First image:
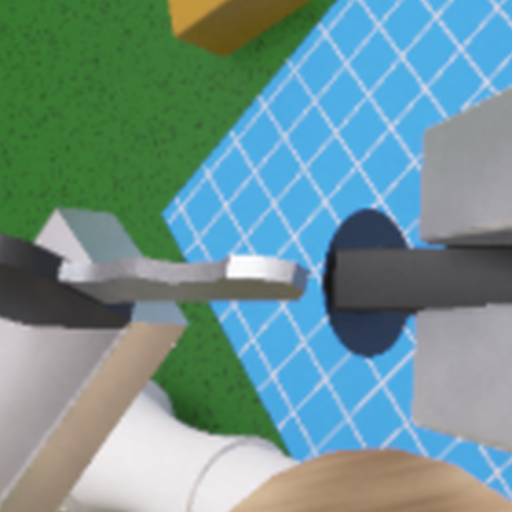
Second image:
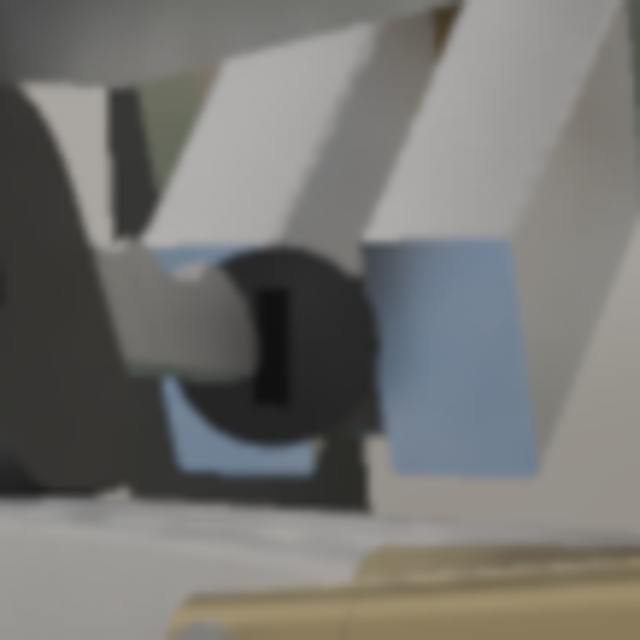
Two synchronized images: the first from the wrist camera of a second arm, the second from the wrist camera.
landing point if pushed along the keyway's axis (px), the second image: [264, 327]
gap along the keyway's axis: 7.1 mm
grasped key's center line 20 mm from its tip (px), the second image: [137, 306]
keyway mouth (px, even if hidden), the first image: [369, 283]

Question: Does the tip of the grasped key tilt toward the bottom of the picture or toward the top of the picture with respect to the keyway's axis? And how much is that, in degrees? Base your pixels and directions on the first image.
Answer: 0°

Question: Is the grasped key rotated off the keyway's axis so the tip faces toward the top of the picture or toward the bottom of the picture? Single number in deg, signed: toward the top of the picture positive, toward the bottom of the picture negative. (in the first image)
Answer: 0
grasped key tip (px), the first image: [300, 276]
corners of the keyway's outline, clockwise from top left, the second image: [255, 286], [291, 286], [289, 406], [253, 406]
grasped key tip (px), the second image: [233, 322]
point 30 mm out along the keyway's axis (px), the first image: [140, 284]
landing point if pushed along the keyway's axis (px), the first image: [361, 276]
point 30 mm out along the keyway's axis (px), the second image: [128, 324]

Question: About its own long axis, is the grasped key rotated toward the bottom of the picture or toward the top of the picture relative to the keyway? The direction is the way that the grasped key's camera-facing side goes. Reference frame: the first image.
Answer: up

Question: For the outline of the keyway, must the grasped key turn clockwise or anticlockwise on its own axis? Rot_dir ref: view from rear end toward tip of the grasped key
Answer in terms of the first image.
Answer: clockwise

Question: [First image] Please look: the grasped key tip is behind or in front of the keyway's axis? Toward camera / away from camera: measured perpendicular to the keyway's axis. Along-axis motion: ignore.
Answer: in front

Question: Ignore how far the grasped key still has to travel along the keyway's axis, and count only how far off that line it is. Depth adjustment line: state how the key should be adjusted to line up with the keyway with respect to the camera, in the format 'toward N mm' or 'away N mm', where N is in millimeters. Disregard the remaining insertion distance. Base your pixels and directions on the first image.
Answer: away 1.2 mm
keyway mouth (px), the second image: [272, 346]
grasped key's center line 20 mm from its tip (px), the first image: [151, 280]

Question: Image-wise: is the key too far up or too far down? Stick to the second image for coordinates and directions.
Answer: Too far up

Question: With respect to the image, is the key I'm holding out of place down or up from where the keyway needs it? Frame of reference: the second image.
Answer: up

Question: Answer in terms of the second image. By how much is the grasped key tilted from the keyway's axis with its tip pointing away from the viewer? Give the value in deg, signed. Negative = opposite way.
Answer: 0

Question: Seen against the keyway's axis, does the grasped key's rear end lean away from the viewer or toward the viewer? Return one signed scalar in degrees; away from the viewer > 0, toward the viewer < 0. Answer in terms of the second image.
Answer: 0
